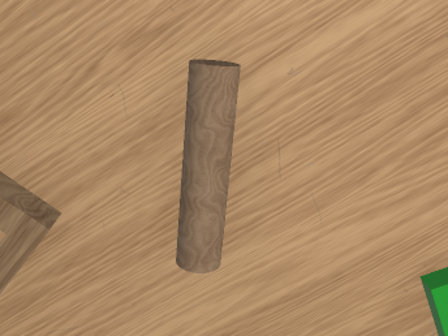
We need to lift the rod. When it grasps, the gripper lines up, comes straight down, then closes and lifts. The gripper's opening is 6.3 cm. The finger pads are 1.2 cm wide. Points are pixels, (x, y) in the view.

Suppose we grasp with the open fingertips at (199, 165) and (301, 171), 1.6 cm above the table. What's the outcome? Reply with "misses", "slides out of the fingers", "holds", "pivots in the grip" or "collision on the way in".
collision on the way in
